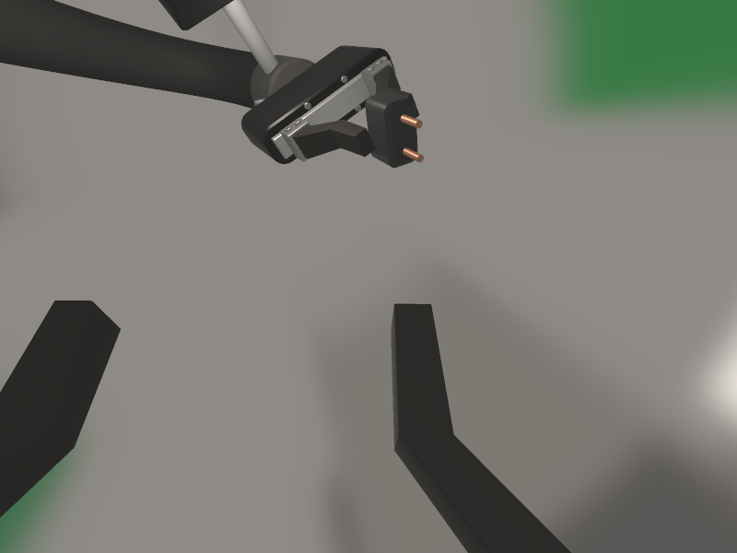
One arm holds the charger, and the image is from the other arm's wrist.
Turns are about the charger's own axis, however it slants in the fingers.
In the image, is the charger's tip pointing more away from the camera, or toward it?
Toward
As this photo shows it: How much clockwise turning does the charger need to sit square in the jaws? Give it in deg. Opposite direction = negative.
-19
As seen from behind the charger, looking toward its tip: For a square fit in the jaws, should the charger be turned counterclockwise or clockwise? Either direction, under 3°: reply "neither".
Clockwise
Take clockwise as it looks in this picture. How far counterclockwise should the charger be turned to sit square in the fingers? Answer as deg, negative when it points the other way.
+19
